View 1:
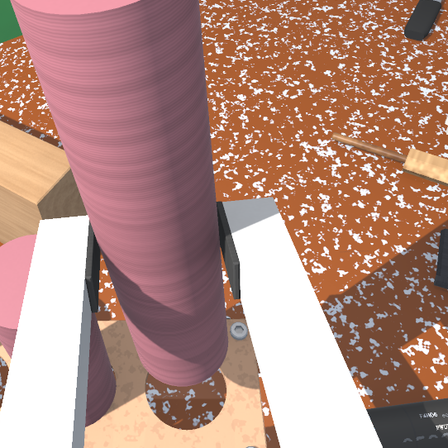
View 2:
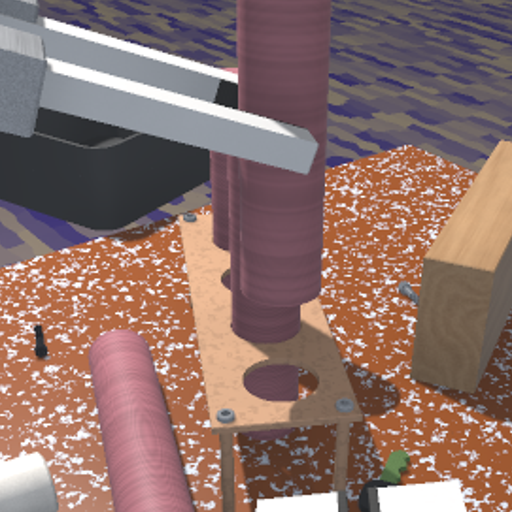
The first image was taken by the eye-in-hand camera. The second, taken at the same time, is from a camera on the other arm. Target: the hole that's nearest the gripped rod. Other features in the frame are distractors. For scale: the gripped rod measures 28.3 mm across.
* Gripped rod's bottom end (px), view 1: [181, 339]
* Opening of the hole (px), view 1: [185, 386]
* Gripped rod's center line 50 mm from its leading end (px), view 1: [162, 250]
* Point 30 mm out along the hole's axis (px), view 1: [183, 351]
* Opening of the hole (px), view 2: [280, 379]
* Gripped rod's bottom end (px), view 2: [281, 288]
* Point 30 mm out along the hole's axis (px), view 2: [281, 311]
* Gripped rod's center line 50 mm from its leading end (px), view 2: [282, 149]
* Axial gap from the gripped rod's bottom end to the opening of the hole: 39.4 mm
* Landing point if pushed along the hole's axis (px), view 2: [280, 379]
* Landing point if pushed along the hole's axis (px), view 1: [185, 387]
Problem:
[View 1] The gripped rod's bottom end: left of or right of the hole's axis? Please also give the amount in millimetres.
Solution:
Left, 0.1 mm
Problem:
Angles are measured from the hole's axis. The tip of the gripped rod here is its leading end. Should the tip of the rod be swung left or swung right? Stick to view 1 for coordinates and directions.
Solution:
It should be swung left.
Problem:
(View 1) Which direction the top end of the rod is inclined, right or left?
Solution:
It is inclined to the left.
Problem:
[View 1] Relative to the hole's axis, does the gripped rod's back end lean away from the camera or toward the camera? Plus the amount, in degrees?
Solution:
Away, 1 degree
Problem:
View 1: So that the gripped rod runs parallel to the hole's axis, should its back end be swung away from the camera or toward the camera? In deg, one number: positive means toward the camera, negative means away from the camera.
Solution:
1
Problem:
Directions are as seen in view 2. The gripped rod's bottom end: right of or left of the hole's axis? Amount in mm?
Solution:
Left, 0.3 mm
